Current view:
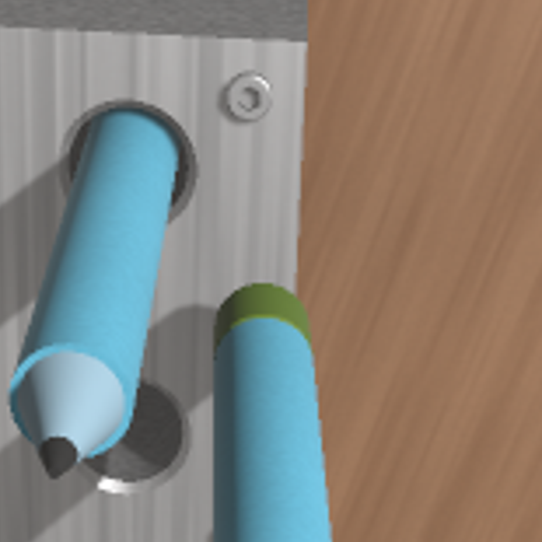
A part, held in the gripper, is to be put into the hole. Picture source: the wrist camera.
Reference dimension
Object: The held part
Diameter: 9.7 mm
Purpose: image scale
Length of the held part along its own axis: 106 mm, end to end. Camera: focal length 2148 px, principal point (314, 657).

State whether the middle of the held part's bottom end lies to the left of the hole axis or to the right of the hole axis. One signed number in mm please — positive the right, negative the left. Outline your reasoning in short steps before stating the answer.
Leading end at (261, 324), hole at (125, 435)
Gap along the axis ≈ 8.0 mm
Pushed straight in, it lands at (263, 296)
Its miss has a component of 119.3 px to the right
Scale that way ≈ 9.42 px/mm
Offset = 119.3 / 9.42 = 12.7 mm
Answer: 12.7
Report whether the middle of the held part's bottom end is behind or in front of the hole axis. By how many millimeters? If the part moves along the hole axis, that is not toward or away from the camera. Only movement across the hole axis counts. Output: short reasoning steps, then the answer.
Leading end at (261, 324), hole at (125, 435)
Gap along the axis ≈ 8.0 mm
Pushed straight in, it lands at (263, 296)
Its miss has a component of 154.9 px toward the viewer
Scale that way ≈ 8.74 px/mm
Offset = 154.9 / 8.74 = 17.7 mm
Answer: In front, 17.7 mm
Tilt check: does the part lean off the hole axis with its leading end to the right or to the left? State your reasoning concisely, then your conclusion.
Leading end at (261, 324)
30 mm back along its center line: (267, 448)
If it were straight, that would be at (254, 448)
The difference has a component of 12.7 px to the right
At about 11.2 px/mm, that's 12.7 / 11.2 = 1.1 mm
Its tail end leans asin(1.1 / 30) = 2° that way, so its leading end points to the left
Answer: Left
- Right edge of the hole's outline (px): (181, 442)
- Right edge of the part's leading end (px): (298, 329)
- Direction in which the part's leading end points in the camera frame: [-0.04, -0.50, 0.86]
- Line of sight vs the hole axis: 25°
